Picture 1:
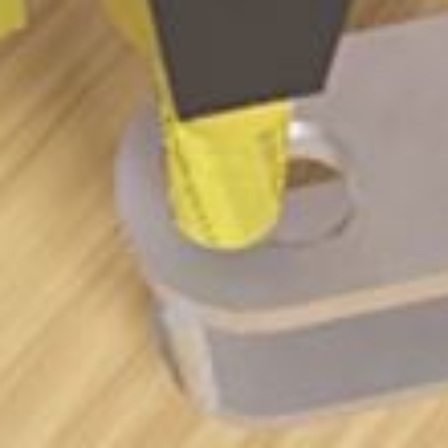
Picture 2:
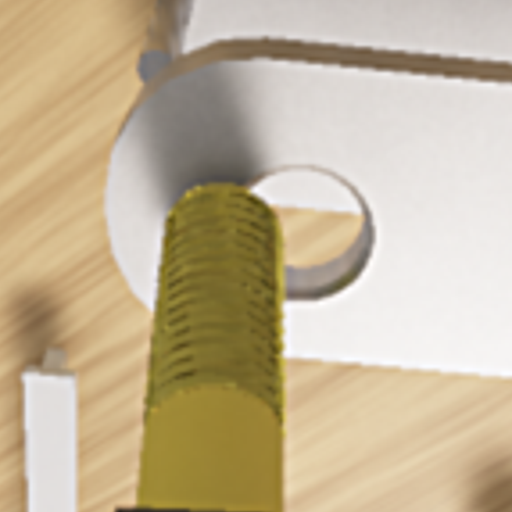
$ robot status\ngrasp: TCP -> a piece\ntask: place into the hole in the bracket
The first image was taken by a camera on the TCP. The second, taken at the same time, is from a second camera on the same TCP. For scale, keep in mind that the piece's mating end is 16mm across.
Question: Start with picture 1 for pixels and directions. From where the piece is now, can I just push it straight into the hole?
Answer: Not yet. Swing the piece's tail end 3° left and 7° farther from the camera, pivoting on its leading end. Move the piece 9.8 mm right and 1.4 mm farther from the camera. Then guide it straight in.
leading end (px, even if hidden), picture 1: (226, 197)
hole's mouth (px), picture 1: (295, 184)
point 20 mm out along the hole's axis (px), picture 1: (291, 112)
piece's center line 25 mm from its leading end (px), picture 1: (226, 126)
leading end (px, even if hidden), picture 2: (223, 234)
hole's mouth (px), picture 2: (300, 236)
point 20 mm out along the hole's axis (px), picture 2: (296, 316)
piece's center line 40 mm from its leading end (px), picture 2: (213, 449)
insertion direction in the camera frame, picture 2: [0.01, -0.67, 0.74]
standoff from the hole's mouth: 1.1 mm
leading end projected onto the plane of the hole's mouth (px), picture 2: (224, 231)
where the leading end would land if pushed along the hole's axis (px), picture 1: (227, 200)

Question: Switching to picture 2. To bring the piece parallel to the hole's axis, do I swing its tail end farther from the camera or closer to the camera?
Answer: closer

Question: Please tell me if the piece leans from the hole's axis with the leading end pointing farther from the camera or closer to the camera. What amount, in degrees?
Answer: closer, 7°
